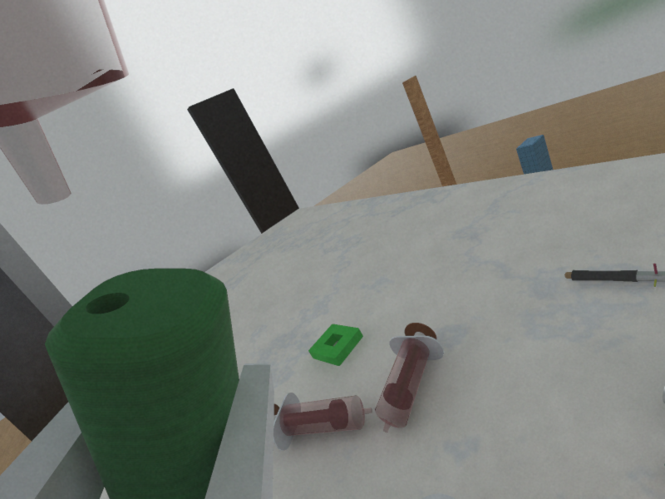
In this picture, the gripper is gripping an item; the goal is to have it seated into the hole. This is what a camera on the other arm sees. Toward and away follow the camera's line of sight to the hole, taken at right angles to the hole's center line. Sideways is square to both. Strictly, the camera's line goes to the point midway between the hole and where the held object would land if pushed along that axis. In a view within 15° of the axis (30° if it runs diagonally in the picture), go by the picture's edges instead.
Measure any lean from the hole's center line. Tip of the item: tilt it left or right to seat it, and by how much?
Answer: Left by 9°

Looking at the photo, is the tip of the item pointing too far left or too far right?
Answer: It's pointing too far right.

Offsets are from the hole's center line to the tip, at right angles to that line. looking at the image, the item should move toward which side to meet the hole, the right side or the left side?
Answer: the right side

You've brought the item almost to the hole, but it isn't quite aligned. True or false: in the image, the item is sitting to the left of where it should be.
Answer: True

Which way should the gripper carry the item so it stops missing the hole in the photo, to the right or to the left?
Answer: It should carry it to the right.

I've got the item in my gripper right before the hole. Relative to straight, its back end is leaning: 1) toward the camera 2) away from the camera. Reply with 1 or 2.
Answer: 1

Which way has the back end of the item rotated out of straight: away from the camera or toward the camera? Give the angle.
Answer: Toward the camera, 7°
